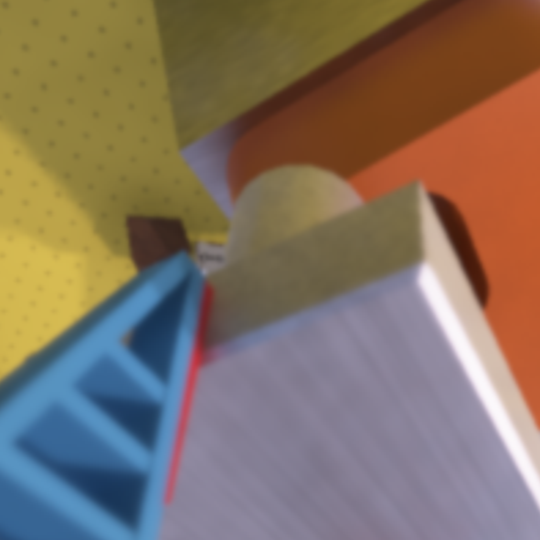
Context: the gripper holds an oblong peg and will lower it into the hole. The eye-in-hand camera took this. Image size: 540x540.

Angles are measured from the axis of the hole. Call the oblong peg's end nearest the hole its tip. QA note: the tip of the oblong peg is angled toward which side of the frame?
Right
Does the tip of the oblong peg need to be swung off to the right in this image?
No.
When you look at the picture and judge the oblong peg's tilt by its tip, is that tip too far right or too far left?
The tip is too far right.
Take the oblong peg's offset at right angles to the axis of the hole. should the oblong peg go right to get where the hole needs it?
yes
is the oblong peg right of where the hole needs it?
no
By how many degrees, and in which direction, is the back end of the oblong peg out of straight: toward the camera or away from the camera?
5.6°, toward the camera
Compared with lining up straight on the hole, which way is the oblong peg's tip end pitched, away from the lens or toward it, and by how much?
Away from the lens, 5.6°
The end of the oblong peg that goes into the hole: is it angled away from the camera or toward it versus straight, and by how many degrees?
Away from the camera, 5.6°
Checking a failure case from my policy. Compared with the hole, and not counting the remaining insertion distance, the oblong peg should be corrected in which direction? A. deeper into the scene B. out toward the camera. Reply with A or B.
A
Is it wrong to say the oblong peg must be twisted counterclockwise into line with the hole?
Yes
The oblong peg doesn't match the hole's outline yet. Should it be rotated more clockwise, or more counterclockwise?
It should be rotated more clockwise.
